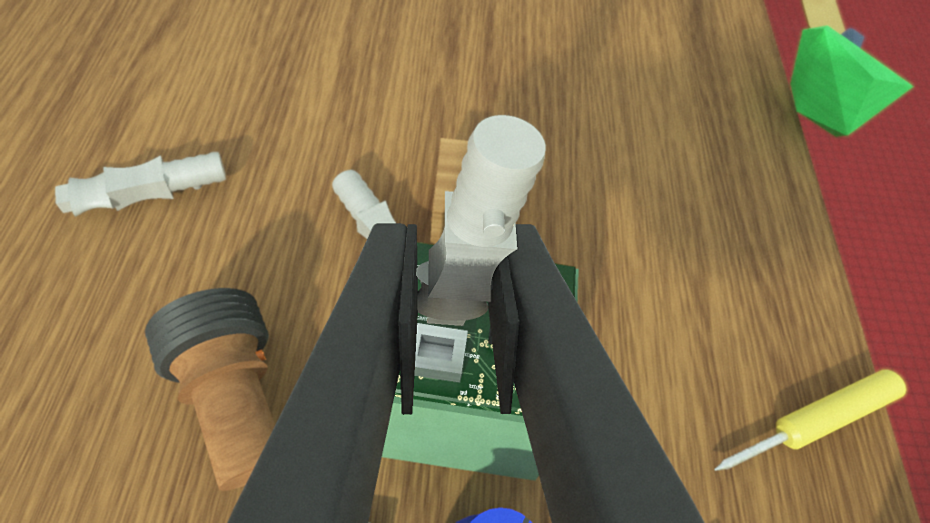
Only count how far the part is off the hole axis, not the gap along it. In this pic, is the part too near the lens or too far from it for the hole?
Too far
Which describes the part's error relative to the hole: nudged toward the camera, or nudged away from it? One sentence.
It's nudged away from the camera.
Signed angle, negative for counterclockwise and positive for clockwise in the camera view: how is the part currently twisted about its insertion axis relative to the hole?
-8°
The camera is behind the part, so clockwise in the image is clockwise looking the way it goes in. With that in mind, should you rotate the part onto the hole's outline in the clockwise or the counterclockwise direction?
Rotate it in the clockwise direction.
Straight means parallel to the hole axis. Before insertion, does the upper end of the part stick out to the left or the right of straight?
right
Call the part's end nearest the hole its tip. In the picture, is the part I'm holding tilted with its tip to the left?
Yes
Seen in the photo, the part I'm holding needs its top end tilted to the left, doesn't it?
Yes
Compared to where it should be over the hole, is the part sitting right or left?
right
